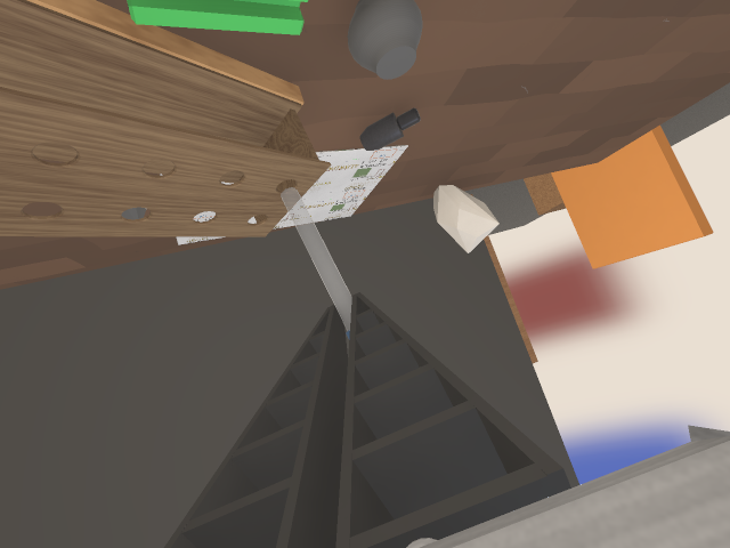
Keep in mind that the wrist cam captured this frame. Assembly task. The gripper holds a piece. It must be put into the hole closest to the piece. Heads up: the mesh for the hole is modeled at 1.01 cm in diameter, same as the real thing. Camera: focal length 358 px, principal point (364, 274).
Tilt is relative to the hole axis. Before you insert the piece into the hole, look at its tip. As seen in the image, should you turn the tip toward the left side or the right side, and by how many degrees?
The right side, 2 degrees
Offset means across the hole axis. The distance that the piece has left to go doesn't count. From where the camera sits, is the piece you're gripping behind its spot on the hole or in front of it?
In front
